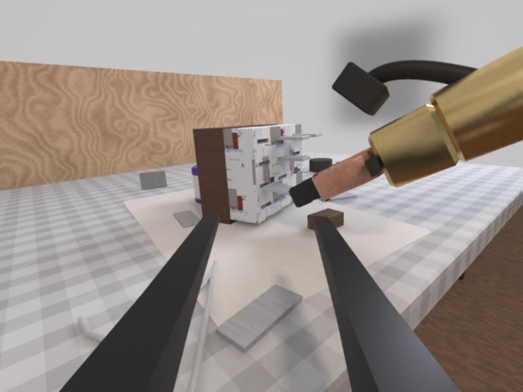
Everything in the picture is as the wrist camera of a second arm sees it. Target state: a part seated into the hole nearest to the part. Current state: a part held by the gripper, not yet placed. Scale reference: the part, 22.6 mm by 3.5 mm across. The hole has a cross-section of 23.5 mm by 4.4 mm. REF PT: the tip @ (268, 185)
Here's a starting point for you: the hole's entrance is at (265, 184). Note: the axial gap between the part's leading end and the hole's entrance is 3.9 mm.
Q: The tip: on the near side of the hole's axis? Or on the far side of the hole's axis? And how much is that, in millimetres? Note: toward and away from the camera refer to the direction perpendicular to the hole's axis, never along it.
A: Unclear from this view: somewhere between 9.0 mm to the near side and 1.0 mm to the far side. I'd look again from closer, or from another side.
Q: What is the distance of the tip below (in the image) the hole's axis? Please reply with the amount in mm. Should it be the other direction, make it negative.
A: 0.7
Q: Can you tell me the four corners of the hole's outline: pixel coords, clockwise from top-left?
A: (259, 185), (270, 180), (270, 184), (259, 189)
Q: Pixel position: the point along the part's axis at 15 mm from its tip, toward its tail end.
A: (280, 188)
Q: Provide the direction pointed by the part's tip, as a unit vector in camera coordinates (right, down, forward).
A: [-0.87, -0.22, 0.44]
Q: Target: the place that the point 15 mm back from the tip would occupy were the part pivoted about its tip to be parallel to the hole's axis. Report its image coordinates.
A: (280, 186)
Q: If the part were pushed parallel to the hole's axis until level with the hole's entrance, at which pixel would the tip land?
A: (265, 185)
